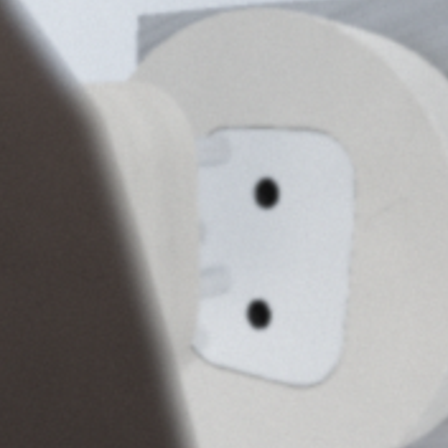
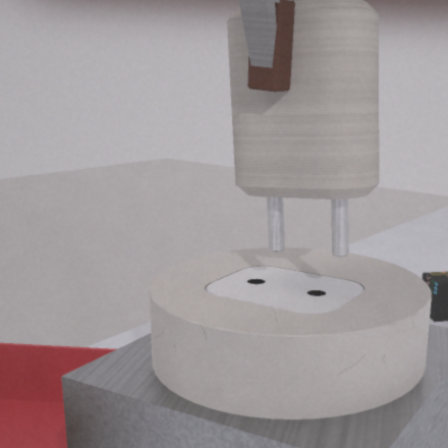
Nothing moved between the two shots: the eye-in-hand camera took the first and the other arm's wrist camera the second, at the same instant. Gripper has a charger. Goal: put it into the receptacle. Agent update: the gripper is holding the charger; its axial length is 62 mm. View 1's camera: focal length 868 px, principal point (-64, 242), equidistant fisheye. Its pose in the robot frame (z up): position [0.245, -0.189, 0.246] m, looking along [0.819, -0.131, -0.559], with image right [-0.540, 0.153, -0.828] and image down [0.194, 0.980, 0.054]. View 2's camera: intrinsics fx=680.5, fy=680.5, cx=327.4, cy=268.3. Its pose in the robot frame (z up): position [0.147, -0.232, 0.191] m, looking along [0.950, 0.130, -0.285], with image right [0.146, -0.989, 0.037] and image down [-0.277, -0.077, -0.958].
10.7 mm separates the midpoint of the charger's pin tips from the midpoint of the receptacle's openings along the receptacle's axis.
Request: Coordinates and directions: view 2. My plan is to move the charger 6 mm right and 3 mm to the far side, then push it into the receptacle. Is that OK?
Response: Not yet. That move goes the wrong way. Swing the charger's back end 3° right and 3° to the near side, pivoting on its tip. Shift the charger 6 mm left and 3 mm to the far side. Then push it straight in.

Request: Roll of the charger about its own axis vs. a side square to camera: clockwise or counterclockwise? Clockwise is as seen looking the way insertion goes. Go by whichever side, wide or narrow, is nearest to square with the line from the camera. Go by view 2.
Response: Clockwise
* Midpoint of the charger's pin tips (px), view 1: (223, 214)
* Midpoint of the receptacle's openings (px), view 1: (263, 254)
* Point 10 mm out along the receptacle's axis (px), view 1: (225, 258)
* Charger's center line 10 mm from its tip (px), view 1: (178, 222)
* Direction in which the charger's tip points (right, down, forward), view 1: [0.84, -0.13, 0.53]
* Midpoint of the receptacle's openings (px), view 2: (285, 287)
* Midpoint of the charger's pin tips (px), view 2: (308, 253)
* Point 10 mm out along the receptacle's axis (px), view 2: (286, 252)
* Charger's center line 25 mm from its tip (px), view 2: (305, 158)
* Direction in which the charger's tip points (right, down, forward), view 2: [0.02, 0.97, 0.23]
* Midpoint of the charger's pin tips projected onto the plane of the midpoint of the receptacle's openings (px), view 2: (307, 290)
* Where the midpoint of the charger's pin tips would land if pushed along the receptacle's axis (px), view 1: (264, 212)

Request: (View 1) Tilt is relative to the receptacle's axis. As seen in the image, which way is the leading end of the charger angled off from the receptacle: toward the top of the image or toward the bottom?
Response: top
